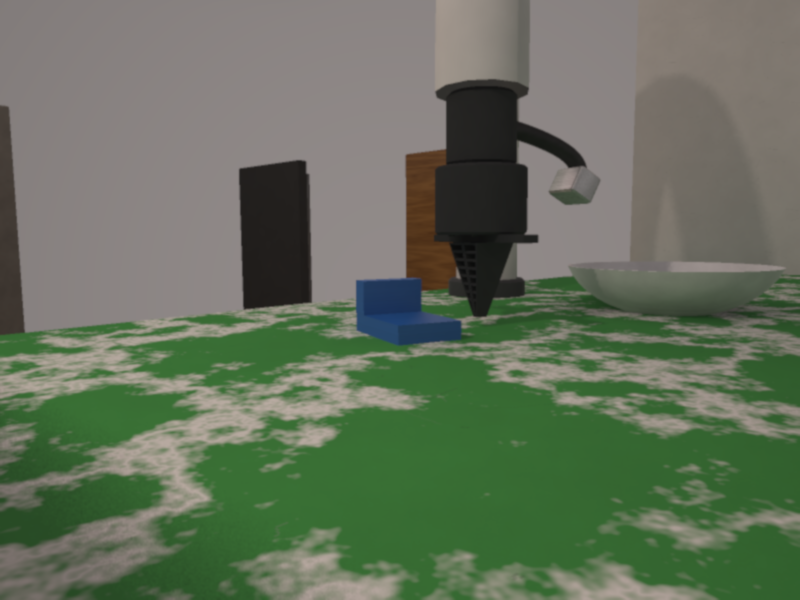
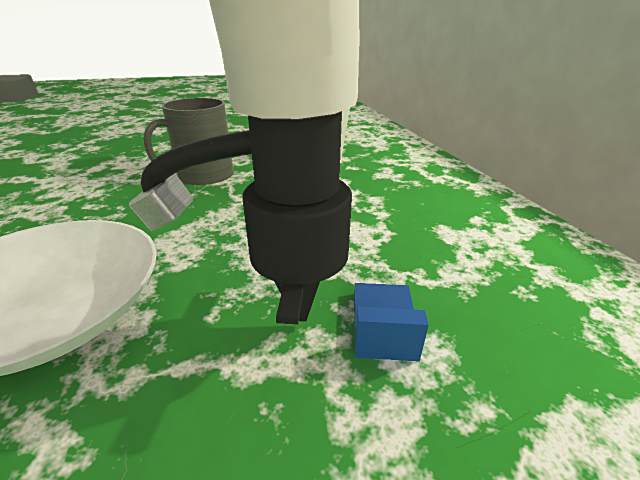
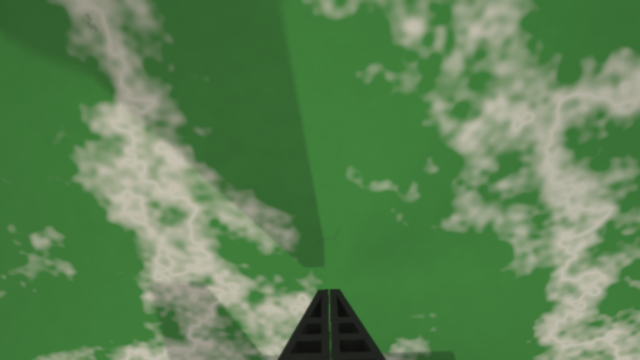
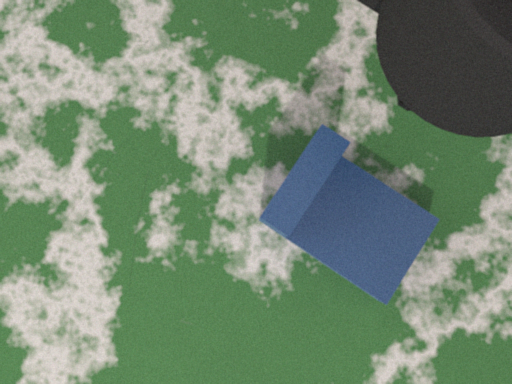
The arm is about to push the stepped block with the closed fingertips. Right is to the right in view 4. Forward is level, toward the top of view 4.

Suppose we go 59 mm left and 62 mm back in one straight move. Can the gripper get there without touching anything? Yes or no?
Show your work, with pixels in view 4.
Path of the gripper's tip: [406, 101] to [292, 223]
Height above the table: 8 mm to 8 mm
After 34 mm, a finger hits the stepped block at [345, 139].
Answer: No
